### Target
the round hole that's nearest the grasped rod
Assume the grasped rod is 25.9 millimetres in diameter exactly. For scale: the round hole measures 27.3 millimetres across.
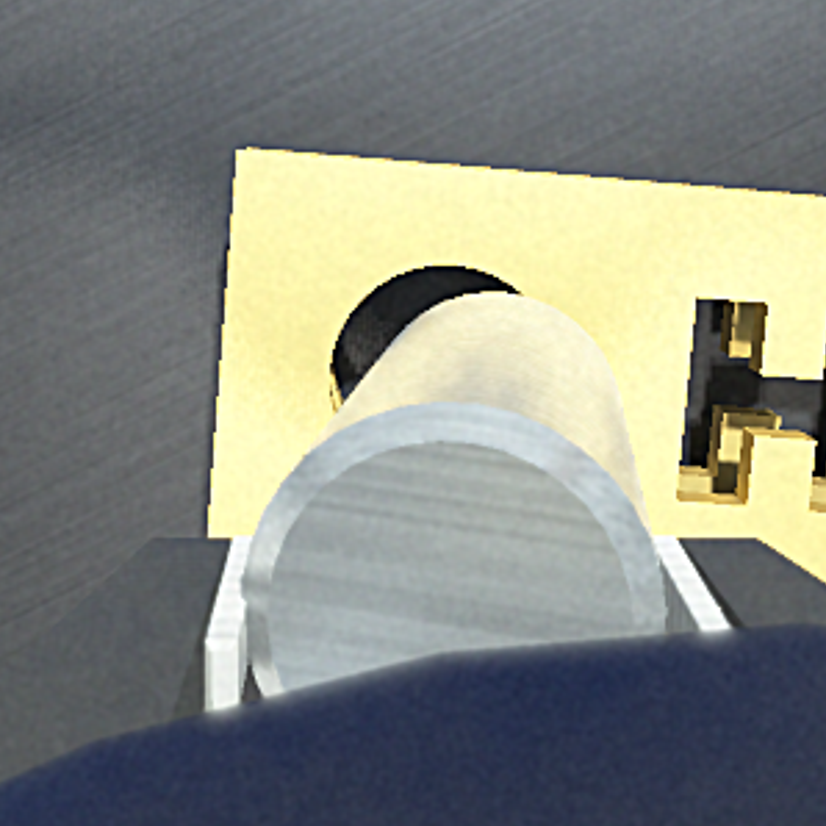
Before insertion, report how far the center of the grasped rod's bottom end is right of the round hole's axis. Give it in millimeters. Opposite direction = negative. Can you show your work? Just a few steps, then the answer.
Tip at [494, 414], round hole at [444, 379]
Gap along the axis ≈ 22.7 mm
Pushed straight in, it lands at [477, 379]
Its miss has a component of 33.4 px right
Scale that way ≈ 8.46 px/mm
Offset = 33.4 / 8.46 = 3.9 mm
Final answer: 3.9
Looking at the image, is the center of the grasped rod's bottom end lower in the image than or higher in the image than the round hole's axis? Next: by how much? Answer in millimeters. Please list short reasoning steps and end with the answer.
Tip at [494, 414], round hole at [444, 379]
Gap along the axis ≈ 22.7 mm
Pushed straight in, it lands at [477, 379]
Its miss has a component of 0.3 px up in the image
Scale that way ≈ 8.38 px/mm
Offset = 0.3 / 8.38 = 0.0 mm
Final answer: 0.0 mm
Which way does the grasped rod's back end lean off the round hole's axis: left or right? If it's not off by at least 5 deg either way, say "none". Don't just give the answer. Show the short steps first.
Tip at [494, 414]
50 mm back along its center line: [465, 544]
If it were straight, that would be at [557, 545]
The difference has a component of 91.7 px left
At about 14.18 px/mm, that's 91.7 / 14.18 = 6.5 mm
Its back end leans asin(6.5 / 50) = 7° that way, so its tip points right
Final answer: Left
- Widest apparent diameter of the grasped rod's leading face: 212 px
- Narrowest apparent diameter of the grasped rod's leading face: 206 px
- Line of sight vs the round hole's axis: 10 deg
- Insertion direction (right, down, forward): [0.00, -0.08, 1.00]
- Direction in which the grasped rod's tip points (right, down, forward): [0.12, -0.08, 0.99]
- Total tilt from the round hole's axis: 7 deg
